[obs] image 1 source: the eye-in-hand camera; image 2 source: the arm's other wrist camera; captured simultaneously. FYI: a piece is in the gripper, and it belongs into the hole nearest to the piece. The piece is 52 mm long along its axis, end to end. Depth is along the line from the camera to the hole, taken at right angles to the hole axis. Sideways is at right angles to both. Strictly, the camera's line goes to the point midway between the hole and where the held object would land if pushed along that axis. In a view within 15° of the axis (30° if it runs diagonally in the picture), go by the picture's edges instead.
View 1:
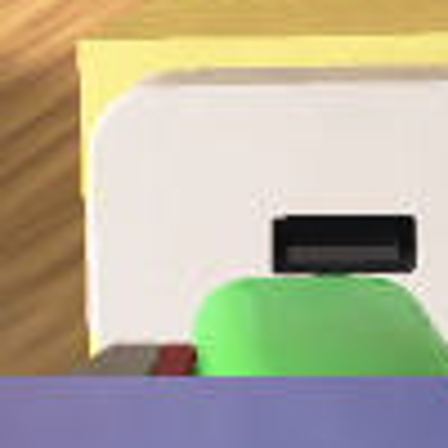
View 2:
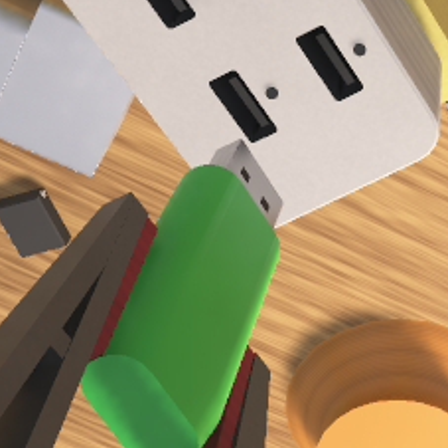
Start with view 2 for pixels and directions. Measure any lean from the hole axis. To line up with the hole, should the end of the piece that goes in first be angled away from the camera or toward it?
toward

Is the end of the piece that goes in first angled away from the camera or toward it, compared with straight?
away

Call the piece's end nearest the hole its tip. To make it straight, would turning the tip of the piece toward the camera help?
Yes

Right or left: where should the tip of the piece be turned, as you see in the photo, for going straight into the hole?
left

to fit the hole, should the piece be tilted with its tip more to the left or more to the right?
left

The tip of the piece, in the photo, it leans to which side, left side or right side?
right

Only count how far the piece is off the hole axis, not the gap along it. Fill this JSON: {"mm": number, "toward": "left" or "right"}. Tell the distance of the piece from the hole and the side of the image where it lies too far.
{"mm": 4.5, "toward": "right"}
